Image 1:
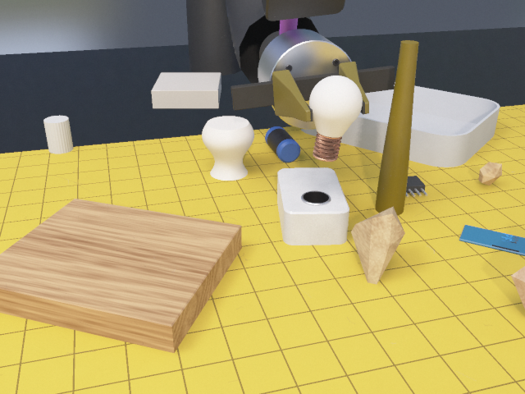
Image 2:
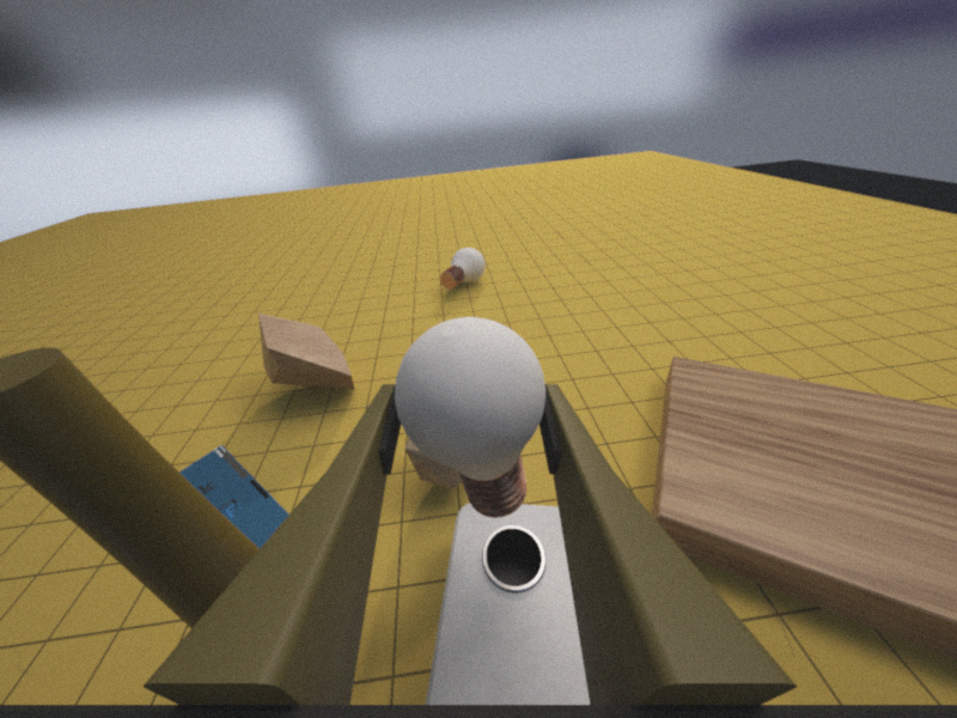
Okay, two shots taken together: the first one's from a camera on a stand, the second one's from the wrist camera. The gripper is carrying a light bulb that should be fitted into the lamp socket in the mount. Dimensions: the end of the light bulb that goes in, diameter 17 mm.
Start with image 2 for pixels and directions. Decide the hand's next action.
Swing the light bulb's top 7° right, pivoting on its leading end. Shift the light bulb 4 mm right and 3 mm toward the camera. Then push it straight in.
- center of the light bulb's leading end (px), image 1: (324, 156)
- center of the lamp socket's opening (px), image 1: (315, 197)
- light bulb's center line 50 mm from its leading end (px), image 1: (339, 82)
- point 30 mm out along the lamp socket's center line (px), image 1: (318, 156)
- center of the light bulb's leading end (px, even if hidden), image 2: (497, 490)
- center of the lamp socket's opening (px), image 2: (513, 555)
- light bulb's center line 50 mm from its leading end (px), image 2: (456, 343)
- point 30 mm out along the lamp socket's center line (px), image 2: (511, 501)
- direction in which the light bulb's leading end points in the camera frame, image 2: [0.21, 0.81, 0.54]
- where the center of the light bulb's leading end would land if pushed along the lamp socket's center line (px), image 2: (501, 546)
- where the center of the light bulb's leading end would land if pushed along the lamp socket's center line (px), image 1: (322, 198)
